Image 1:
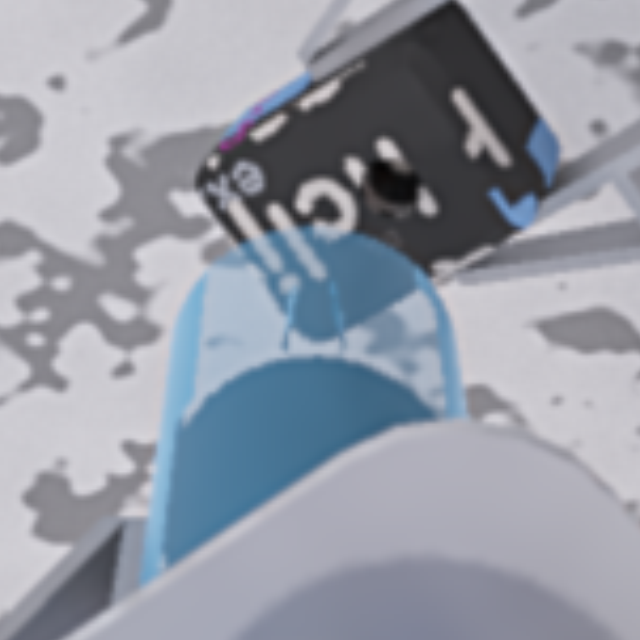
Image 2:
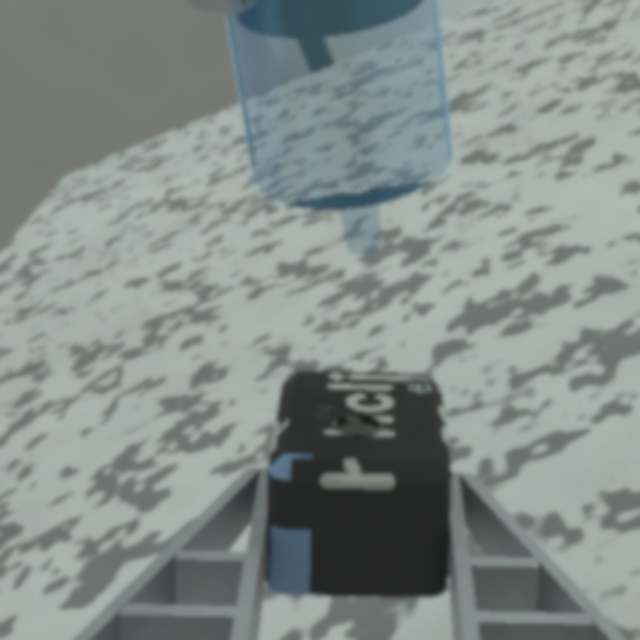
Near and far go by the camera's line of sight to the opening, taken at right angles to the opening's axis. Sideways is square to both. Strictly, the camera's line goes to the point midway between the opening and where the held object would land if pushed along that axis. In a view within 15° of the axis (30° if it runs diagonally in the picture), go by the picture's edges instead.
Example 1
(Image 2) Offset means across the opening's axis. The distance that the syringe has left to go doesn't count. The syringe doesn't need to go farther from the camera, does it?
No, it doesn't.
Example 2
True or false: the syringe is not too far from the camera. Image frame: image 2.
False
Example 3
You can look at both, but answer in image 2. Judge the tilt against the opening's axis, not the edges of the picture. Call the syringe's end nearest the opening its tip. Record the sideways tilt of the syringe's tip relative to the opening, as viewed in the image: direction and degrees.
Right, 8°
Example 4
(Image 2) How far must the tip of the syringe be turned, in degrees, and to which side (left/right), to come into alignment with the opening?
8 degrees, left
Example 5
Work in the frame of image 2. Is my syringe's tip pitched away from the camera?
Yes.
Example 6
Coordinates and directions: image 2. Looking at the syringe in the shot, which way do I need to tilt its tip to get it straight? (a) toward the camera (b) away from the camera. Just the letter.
a
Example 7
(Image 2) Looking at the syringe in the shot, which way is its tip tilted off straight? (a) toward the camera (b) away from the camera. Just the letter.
b
